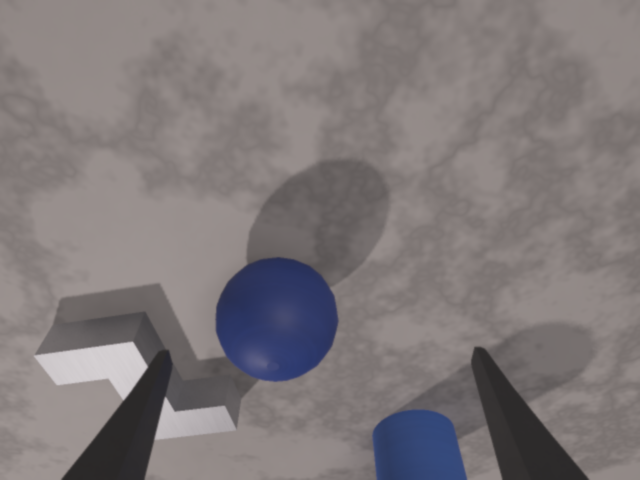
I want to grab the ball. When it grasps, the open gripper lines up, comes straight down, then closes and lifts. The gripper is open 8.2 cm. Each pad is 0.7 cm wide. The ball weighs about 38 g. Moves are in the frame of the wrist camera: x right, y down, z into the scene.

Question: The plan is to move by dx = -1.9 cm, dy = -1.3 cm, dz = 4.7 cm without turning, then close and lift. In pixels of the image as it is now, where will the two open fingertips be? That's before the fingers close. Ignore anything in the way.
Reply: (158, 290) and (381, 288)

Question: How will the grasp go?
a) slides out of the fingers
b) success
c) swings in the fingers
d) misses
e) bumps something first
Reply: a
